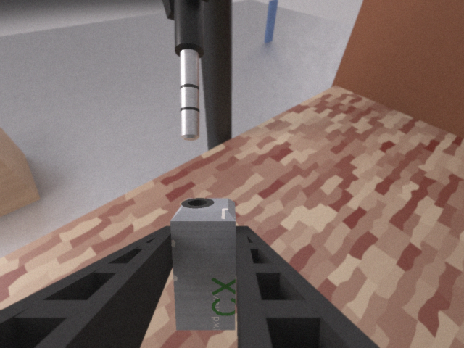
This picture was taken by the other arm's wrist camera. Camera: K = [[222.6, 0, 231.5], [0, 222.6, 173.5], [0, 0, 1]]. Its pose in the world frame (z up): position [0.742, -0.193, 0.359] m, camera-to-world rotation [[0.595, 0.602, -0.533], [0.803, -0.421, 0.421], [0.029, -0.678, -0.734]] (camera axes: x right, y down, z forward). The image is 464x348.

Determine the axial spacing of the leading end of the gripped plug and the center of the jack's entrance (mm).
22 mm
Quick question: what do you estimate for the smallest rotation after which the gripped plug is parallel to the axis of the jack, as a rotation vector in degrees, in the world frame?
[7, 11, 0]
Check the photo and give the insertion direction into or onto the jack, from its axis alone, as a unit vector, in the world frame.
[0.49, -0.34, -0.80]
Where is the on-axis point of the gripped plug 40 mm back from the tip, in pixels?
(189, 23)
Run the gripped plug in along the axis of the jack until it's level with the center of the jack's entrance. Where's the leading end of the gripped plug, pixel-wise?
(192, 200)
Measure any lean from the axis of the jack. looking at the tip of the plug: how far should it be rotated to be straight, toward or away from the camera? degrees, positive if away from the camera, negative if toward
+13°
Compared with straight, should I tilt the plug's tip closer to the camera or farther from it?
Farther from the camera.
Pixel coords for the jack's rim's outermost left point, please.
(188, 203)
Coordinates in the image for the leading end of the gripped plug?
(190, 139)
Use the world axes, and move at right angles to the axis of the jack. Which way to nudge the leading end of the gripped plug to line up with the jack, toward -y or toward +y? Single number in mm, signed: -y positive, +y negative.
-1
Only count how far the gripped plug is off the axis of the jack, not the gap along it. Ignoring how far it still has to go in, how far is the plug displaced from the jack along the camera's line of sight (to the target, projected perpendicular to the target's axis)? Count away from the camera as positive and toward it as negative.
+3 mm
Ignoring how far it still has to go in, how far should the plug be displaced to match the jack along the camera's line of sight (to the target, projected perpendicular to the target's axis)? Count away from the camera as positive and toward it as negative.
-3 mm
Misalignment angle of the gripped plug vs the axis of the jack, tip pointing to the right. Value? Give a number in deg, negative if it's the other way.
-1
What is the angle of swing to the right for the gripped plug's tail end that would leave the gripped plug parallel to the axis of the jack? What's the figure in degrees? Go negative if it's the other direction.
-1
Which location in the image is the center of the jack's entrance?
(197, 202)
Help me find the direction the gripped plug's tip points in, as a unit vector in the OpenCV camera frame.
[0.02, 1.00, -0.04]
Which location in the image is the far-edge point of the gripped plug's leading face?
(190, 140)
